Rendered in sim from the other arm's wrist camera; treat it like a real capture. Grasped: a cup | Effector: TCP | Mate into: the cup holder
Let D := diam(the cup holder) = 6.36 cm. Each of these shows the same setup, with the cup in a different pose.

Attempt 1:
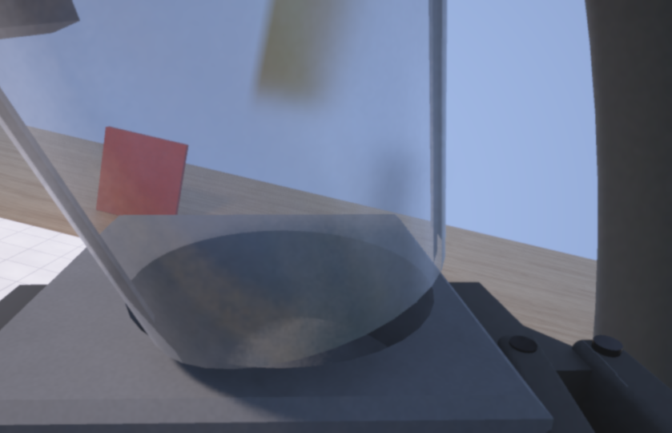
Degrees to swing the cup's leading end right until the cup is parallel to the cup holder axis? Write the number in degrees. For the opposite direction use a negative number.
-16
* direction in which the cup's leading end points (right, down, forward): [0.28, 0.91, 0.31]

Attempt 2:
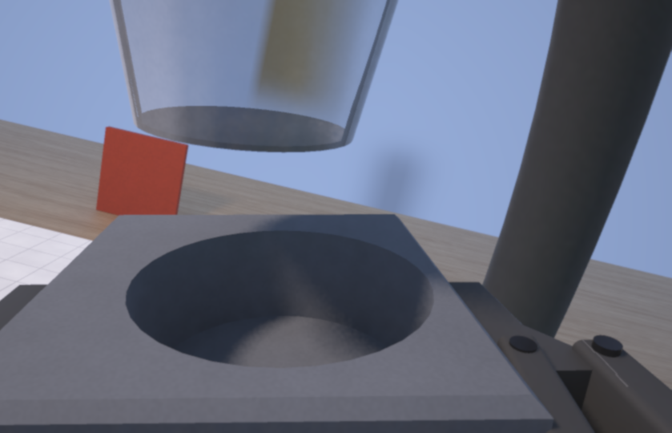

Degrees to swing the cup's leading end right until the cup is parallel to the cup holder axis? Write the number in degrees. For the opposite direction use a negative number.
5
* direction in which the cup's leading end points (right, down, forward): [-0.09, 0.93, 0.34]

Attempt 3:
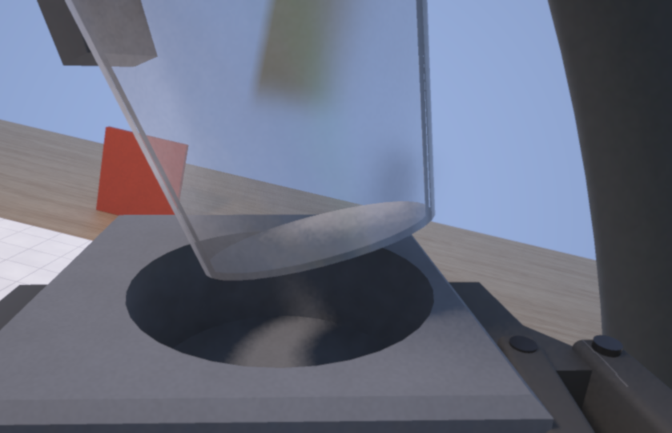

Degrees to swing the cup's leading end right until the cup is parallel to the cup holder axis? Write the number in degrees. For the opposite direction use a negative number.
-15
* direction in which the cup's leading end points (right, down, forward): [0.26, 0.96, 0.14]

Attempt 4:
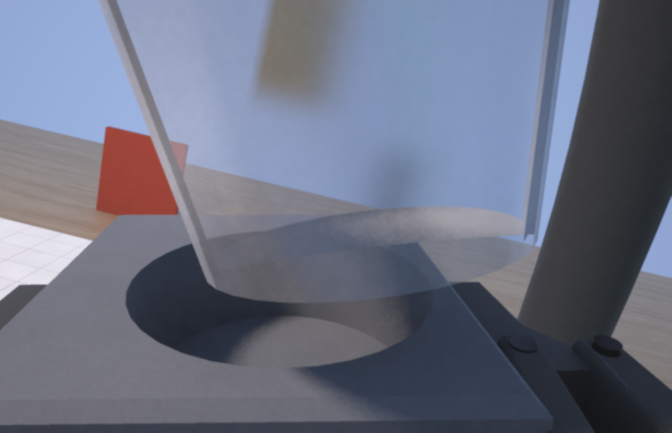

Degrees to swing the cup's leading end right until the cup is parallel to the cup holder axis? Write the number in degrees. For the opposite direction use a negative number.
-9
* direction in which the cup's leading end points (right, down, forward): [0.15, 0.97, 0.17]
